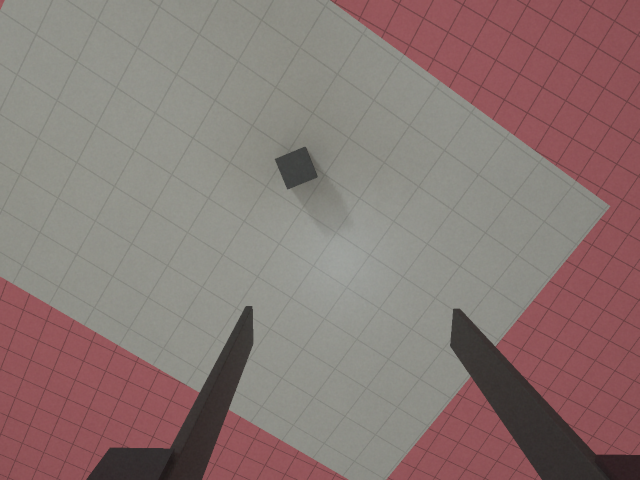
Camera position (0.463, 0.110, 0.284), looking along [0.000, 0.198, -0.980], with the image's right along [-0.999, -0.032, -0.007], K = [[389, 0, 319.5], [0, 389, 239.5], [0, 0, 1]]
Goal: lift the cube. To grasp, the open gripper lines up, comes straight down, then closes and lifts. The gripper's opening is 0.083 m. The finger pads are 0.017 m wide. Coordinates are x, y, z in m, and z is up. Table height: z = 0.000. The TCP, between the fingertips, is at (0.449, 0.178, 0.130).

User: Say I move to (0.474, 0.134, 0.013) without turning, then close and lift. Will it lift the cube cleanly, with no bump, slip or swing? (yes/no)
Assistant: no

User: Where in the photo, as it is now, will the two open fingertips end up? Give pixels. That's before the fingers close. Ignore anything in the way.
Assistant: (246, 194) and (366, 196)

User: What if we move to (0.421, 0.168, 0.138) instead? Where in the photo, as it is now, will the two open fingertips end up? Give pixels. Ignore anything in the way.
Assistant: (321, 311) and (531, 314)

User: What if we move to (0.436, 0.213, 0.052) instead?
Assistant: (295, 327) and (426, 329)
